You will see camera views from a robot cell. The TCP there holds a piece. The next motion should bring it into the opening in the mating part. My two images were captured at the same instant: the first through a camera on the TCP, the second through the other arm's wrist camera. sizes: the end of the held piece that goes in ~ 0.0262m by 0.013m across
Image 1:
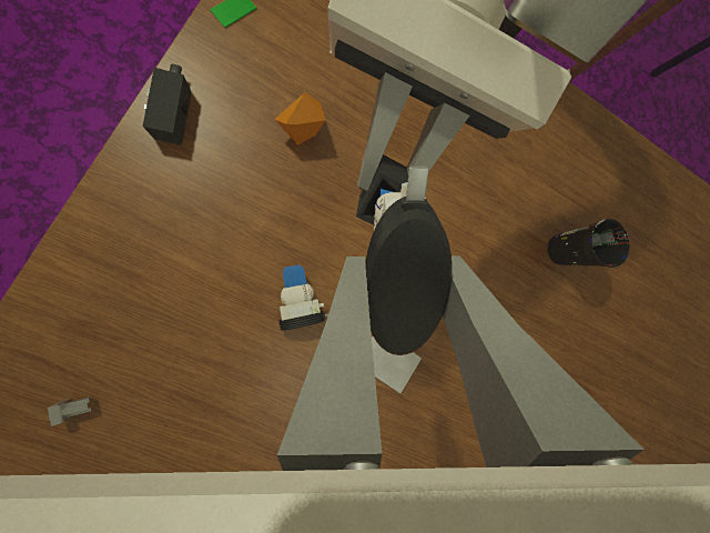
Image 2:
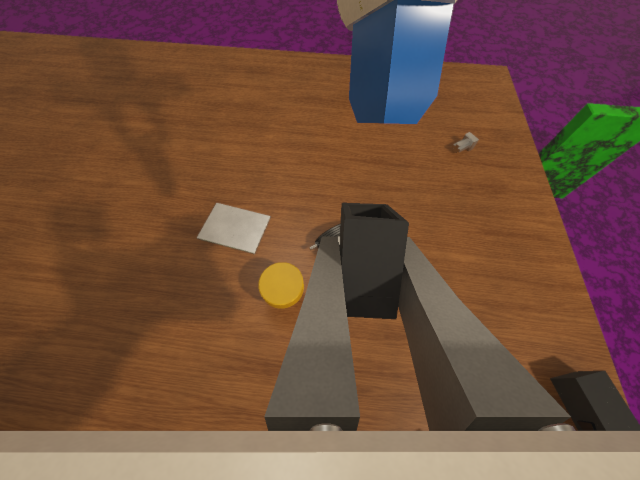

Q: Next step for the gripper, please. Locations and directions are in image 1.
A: Tilt the piece's back end 3° left and 6° away from the camera, pivoting on its leading end. Turn it 26° clockwise, as seen from its back end. Move the piece 5.4 mm left and 9.9 mm away from the camera. Then push it straight in.
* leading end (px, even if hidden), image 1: [391, 209]
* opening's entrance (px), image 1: [381, 202]
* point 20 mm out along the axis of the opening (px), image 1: [380, 218]
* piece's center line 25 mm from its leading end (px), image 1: [394, 229]
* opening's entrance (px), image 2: [369, 210]
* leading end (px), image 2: [382, 123]
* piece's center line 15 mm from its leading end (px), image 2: [389, 63]
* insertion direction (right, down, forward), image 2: [-0.03, 0.96, 0.29]
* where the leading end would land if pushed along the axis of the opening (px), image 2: [374, 216]
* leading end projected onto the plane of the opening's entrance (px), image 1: [390, 187]
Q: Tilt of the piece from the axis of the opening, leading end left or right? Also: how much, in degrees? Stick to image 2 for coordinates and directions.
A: 1° left
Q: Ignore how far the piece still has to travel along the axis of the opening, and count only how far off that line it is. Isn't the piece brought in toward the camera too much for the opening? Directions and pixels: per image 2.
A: Yes
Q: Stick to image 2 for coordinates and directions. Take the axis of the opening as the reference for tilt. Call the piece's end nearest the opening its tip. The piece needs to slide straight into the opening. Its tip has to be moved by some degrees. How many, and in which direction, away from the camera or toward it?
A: 7 degrees, toward the camera.
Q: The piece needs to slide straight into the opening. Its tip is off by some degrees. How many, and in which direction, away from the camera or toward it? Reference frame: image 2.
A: 7 degrees, away from the camera.
